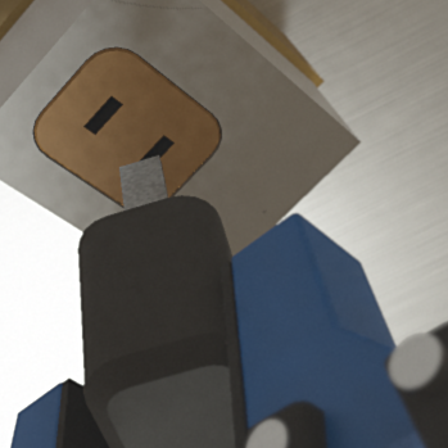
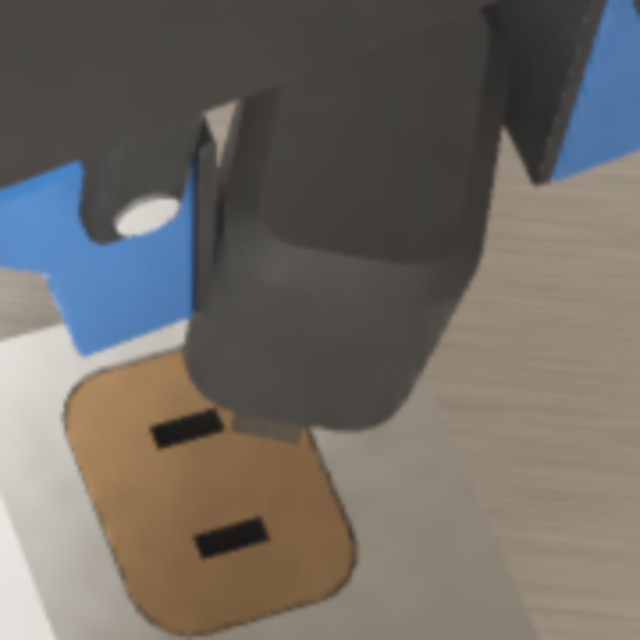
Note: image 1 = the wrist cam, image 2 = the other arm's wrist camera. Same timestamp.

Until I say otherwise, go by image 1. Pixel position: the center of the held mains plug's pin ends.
[152, 195]
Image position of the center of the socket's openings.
[129, 134]
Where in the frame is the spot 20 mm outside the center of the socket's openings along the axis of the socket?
[149, 192]
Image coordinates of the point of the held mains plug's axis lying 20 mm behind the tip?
[166, 281]
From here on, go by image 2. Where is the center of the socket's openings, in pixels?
[209, 483]
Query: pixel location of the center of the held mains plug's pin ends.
[275, 370]
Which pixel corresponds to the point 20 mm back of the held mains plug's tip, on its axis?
[312, 277]
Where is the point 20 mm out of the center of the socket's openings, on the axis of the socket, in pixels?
[259, 402]
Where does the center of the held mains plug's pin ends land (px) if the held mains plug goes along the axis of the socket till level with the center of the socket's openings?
[214, 468]
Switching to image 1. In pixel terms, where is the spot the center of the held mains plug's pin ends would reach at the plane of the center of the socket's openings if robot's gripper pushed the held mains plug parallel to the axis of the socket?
[128, 126]
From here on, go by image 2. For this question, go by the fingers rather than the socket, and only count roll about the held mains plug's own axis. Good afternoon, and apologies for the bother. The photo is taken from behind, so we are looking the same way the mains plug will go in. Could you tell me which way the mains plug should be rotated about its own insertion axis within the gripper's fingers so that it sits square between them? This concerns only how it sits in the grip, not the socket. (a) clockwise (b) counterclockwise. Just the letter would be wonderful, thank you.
b
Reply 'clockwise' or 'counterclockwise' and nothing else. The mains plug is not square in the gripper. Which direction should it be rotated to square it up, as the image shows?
counterclockwise
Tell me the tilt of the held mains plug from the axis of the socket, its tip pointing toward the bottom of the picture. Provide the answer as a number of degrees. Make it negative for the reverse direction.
-1.4
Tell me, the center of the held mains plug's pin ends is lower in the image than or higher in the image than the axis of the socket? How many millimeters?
Higher, 2 mm
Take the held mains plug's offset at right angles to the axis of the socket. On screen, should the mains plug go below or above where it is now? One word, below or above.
below
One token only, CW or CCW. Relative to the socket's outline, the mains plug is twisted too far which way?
CW
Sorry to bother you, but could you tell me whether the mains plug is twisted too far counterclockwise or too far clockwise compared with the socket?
Clockwise
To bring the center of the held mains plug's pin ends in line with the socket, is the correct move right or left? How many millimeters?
Left, 1 mm
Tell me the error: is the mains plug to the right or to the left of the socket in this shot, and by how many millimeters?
To the right, 1 millimeter
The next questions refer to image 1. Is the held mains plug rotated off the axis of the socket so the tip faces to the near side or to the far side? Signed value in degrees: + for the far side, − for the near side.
-2.9
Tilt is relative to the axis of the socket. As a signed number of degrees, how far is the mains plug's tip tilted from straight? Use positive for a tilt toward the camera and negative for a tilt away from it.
+2.9°
